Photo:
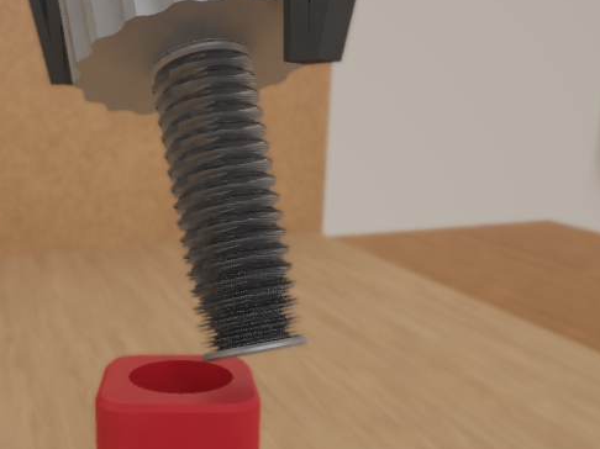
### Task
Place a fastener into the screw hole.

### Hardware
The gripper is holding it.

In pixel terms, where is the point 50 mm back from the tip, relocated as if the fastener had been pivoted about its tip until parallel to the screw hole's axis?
(262, 61)
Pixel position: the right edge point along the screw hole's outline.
(233, 376)
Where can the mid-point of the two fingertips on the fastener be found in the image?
(180, 74)
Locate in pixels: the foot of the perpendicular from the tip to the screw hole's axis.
(180, 341)
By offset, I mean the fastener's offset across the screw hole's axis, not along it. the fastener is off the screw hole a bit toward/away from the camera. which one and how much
toward, 7.2 mm
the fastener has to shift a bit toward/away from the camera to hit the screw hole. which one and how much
away, 7.2 mm
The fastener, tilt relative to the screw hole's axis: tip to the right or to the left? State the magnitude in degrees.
Right, 11°
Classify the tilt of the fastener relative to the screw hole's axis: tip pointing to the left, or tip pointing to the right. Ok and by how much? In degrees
Right, 11°
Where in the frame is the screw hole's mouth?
(180, 375)
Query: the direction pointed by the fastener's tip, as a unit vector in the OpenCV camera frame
[0.18, 0.98, -0.09]
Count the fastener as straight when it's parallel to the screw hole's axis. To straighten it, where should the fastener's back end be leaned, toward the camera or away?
It should be leaned toward the camera.
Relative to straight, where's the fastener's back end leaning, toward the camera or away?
It's leaning away from the camera.
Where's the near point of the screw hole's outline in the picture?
(177, 393)
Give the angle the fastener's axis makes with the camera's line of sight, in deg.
90°
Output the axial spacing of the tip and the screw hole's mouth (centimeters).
0.69 cm
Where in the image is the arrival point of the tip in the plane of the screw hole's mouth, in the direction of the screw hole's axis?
(254, 389)
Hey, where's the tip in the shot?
(255, 353)
